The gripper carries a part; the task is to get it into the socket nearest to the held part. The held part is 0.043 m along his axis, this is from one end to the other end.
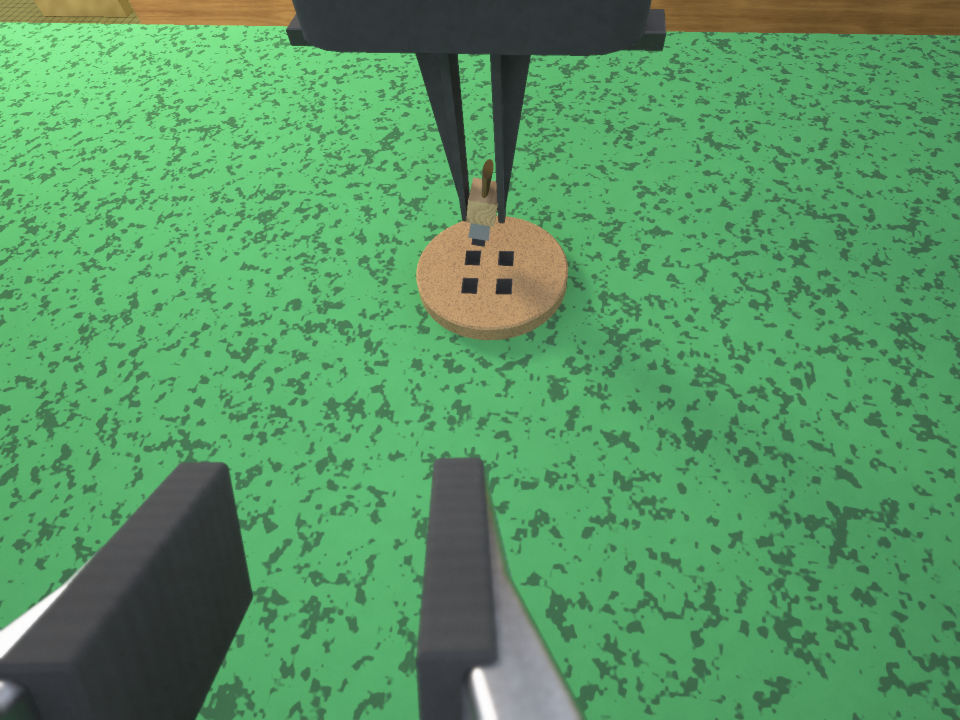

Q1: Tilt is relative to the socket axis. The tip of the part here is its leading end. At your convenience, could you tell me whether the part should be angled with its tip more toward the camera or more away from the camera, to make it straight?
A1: Toward

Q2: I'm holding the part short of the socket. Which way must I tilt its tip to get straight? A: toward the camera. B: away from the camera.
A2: A

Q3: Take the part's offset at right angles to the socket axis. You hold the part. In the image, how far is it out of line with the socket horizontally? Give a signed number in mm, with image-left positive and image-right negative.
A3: -4 mm

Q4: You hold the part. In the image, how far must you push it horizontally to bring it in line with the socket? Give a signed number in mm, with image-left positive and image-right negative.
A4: +4 mm

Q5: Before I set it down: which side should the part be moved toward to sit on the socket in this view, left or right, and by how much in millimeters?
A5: Left, 4 millimeters

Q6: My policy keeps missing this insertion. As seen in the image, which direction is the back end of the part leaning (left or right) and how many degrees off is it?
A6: Right, 8 degrees
